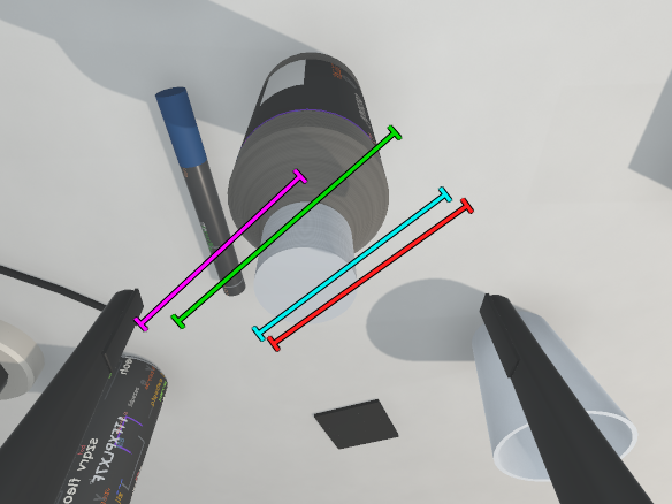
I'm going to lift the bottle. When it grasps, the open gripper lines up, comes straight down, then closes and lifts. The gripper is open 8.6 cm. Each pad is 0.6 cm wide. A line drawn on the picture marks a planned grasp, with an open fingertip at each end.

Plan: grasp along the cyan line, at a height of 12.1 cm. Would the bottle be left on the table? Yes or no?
Yes
